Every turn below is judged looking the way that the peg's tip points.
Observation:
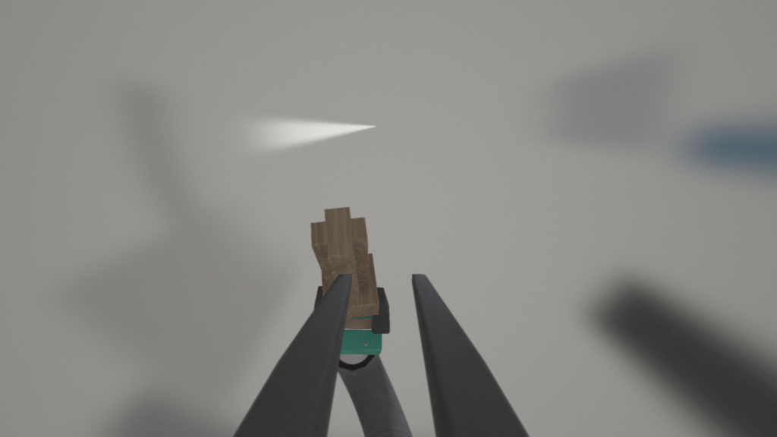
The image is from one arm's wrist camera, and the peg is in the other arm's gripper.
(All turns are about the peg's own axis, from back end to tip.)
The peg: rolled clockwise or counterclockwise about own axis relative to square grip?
Clockwise

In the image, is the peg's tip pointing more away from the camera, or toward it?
Toward
